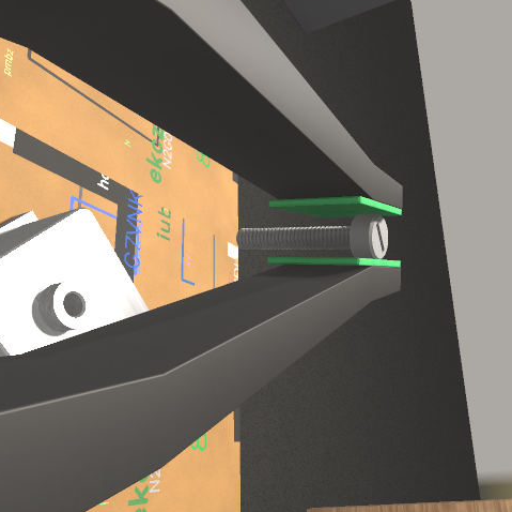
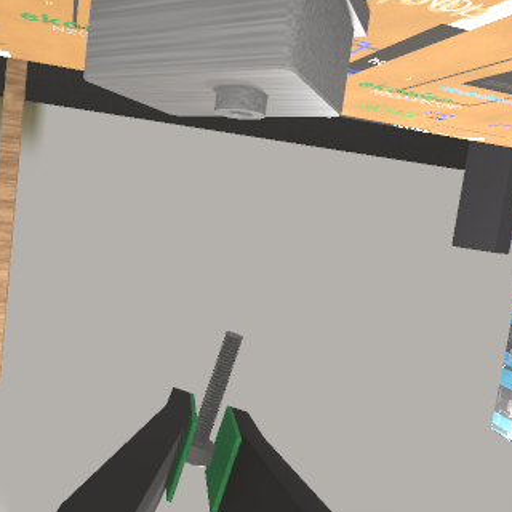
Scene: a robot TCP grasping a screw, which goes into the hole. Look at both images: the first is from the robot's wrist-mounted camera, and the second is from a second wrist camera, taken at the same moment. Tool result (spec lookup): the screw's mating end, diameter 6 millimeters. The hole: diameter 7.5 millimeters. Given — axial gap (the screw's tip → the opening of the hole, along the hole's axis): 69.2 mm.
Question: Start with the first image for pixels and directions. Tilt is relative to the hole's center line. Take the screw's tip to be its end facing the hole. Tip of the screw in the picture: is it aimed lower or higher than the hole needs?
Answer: higher

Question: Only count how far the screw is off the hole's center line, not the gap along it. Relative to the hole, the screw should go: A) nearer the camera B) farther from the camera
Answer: B

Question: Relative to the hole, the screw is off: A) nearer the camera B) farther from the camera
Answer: A

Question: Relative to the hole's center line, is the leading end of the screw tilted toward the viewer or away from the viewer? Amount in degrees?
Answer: Away, 7.3 degrees

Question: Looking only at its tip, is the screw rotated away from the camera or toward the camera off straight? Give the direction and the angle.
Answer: Away from the camera, 7.3°
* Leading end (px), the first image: (242, 238)
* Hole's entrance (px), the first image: (74, 304)
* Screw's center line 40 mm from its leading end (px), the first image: (375, 237)
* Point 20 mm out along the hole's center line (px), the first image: (122, 293)
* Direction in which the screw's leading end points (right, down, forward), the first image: [-0.90, -0.02, 0.43]
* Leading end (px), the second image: (234, 334)
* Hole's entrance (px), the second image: (239, 114)
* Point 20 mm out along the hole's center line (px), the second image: (231, 177)
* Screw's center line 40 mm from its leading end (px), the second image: (194, 453)
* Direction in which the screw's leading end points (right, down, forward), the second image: [0.32, -0.95, 0.00]
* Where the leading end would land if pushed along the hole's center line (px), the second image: (264, 113)
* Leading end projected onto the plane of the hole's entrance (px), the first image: (57, 283)
